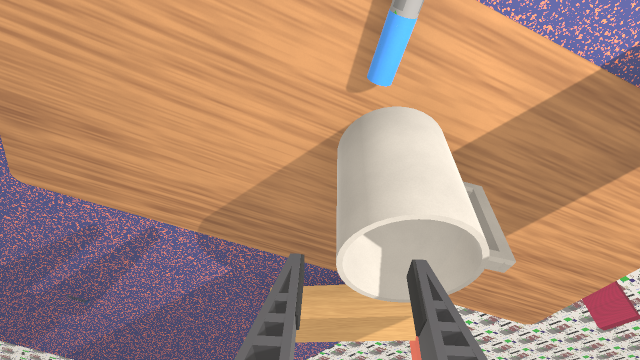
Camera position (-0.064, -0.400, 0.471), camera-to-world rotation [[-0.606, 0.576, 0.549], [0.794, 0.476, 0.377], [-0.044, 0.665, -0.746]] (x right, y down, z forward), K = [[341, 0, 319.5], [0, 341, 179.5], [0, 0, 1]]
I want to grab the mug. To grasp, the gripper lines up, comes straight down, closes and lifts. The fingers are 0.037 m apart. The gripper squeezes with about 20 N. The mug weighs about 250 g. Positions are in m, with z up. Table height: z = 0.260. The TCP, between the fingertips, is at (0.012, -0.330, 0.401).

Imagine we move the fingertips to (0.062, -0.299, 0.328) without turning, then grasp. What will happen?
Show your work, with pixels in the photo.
Open fingertips: (306, 219) and (365, 222)
Their height above the table: 0.068 m
Way in: clear.
The fingers overlap it by 0.032 m from their tips.
Width at the pads: 0.004 m
Once gripped, the pads press on it about 5° from head-on.
Weight: about 250 g
Center of mass: (405, 194), 0.044 m horizontally from the middle of where it's gripped
The pads can hold that.
Answer: It's held firmly, and lifts cleanly.

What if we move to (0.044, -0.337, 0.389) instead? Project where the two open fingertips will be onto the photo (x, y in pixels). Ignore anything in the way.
(249, 266) and (336, 270)

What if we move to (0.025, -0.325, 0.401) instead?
(295, 282) and (392, 287)
